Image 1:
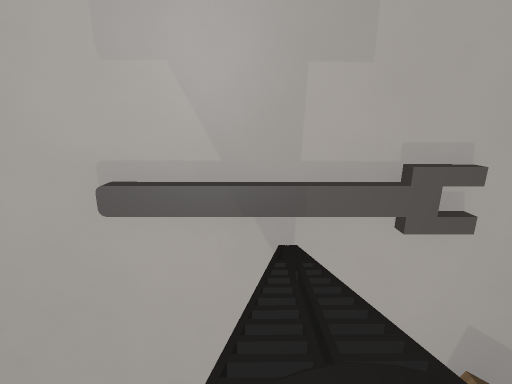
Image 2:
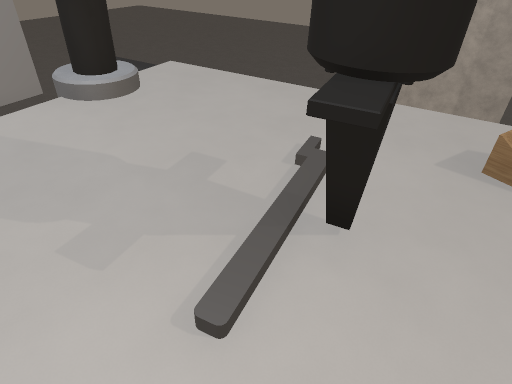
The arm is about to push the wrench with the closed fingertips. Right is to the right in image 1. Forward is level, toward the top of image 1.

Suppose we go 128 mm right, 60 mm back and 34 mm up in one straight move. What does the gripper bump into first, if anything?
Nothing
